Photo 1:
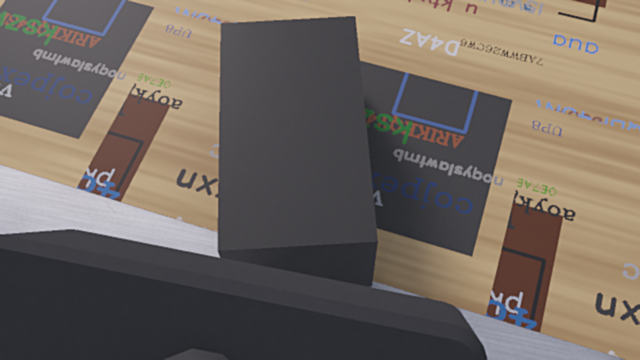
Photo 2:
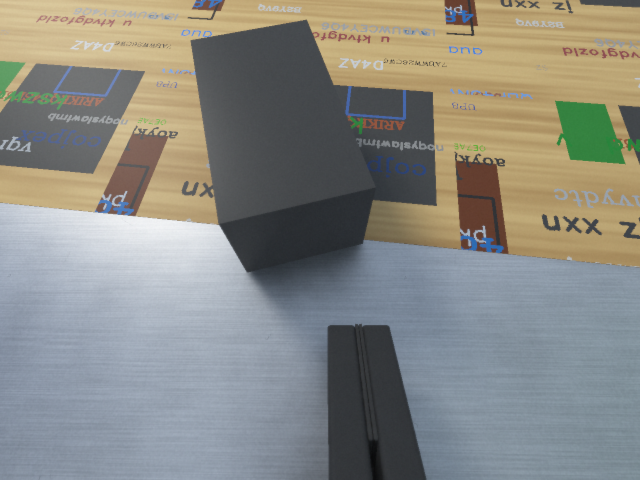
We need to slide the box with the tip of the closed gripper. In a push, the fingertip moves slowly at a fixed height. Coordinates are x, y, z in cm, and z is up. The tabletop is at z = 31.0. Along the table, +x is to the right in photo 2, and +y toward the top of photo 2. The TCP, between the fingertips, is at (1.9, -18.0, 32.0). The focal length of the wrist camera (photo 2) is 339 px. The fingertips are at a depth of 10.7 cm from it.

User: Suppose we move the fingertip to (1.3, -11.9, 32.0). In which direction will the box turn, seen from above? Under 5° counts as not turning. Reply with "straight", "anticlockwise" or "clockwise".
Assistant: anticlockwise

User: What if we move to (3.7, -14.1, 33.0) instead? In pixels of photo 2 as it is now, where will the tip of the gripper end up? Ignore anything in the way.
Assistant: (407, 227)
